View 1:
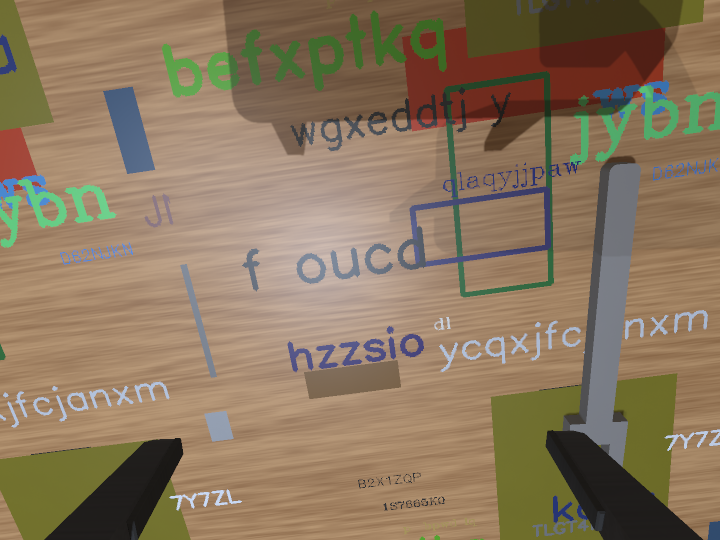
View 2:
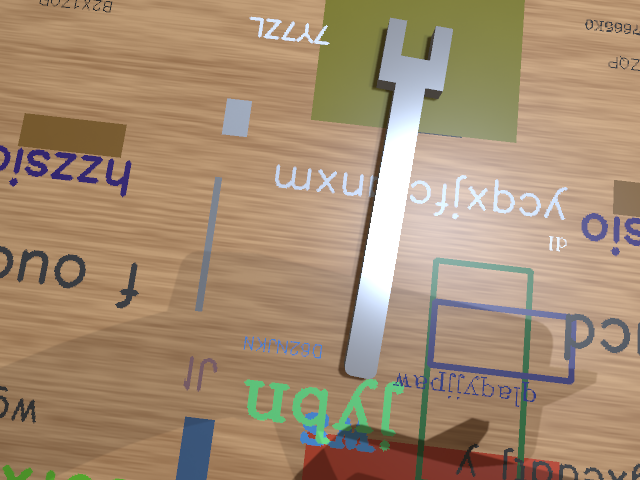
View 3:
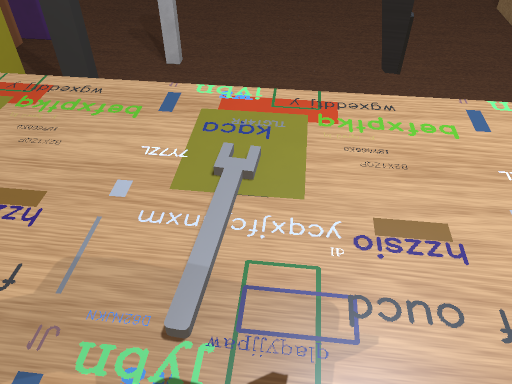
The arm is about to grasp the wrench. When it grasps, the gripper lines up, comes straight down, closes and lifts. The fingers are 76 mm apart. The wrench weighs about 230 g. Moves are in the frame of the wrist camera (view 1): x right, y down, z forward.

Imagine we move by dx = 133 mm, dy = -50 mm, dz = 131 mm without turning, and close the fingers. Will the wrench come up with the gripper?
No
